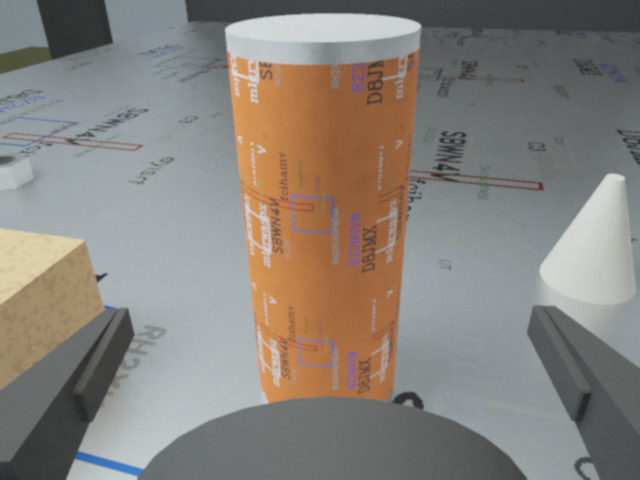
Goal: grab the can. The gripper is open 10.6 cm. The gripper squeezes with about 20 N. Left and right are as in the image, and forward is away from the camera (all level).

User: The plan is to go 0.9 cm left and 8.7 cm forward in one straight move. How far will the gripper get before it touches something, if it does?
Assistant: About 6.9 cm
